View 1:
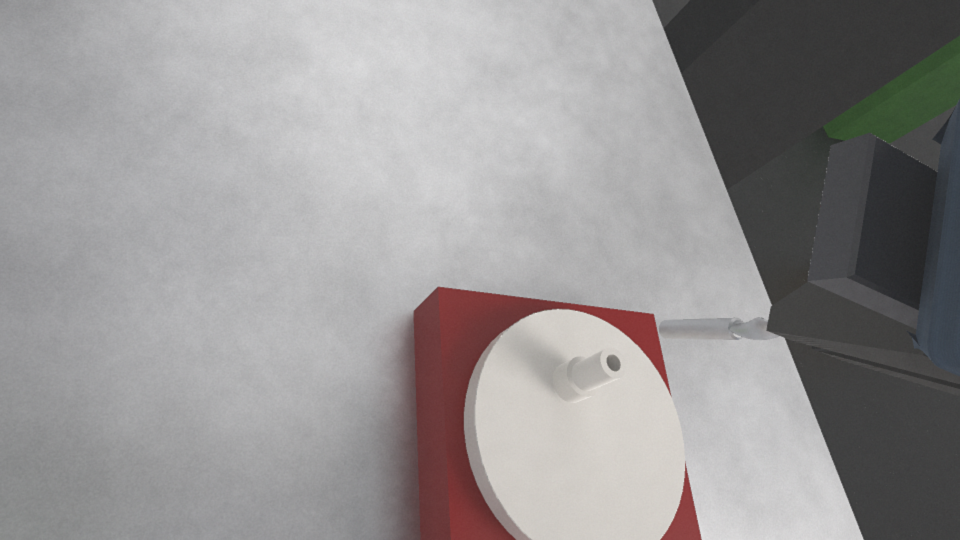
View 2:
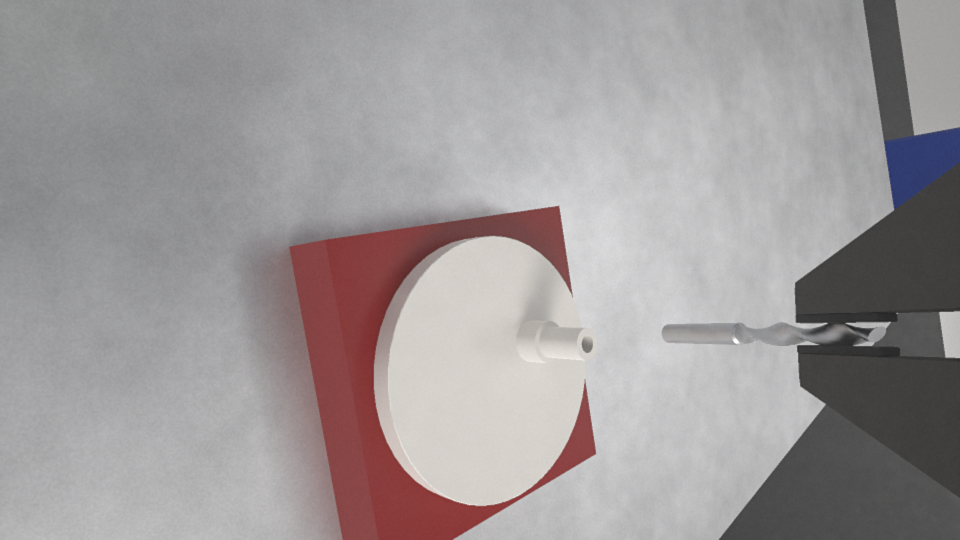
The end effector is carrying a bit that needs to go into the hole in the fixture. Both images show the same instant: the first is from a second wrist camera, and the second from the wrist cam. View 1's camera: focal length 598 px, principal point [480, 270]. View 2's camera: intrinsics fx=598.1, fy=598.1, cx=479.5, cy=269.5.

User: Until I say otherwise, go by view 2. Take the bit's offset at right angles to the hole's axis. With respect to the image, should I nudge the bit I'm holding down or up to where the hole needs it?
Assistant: down
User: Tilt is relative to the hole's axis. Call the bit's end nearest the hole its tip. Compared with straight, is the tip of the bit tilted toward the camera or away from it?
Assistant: The tip is tilted 20.4° away from the camera.
